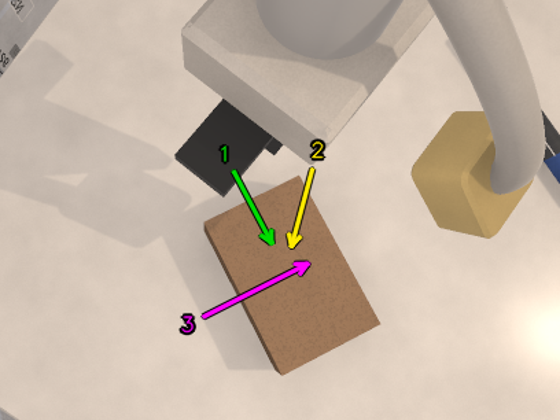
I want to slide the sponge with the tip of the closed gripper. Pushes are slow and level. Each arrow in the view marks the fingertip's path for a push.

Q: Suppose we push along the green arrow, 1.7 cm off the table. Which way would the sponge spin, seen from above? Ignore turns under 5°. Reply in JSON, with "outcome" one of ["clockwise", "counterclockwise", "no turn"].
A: {"outcome": "no turn"}

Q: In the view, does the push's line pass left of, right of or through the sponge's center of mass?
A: Through it

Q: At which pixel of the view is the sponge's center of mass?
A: (286, 274)

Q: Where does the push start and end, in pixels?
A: From (233, 171) to (271, 242)
